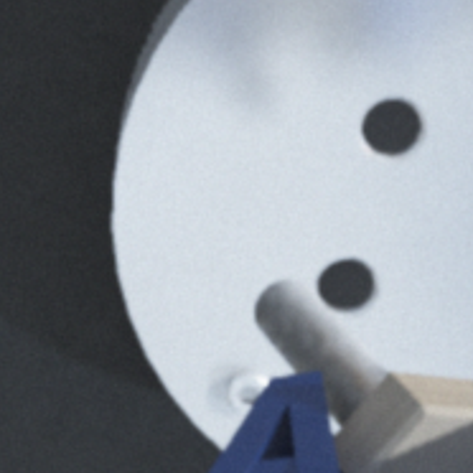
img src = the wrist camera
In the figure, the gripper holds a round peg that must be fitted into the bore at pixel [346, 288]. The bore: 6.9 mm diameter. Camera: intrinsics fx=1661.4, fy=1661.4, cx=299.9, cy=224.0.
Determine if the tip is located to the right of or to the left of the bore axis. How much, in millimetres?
6.6 mm left

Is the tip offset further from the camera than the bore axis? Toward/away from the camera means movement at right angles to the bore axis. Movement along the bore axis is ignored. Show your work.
Tip at (284, 309), bore at (346, 288)
Gap along the axis ≈ 35.0 mm
Pushed straight in, it lands at (266, 182)
Its miss has a component of 118.9 px nearer to the camera
Scale that way ≈ 8.13 px/mm
Offset = 118.9 / 8.13 = 14.6 mm
Answer: No

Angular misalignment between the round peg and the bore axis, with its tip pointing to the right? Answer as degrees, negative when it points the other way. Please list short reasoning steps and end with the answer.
Tip at (284, 309)
30 mm back along its center line: (409, 450)
If it were straight, that would be at (306, 470)
The difference has a component of 104.8 px to the right
At about 13.08 px/mm, that's 104.8 / 13.08 = 8.0 mm
Its tail end leans asin(8.0 / 30) = 15° that way, so its tip points to the left
Answer: -15
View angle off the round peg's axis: 29°
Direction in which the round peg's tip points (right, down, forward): [-0.33, -0.32, 0.89]
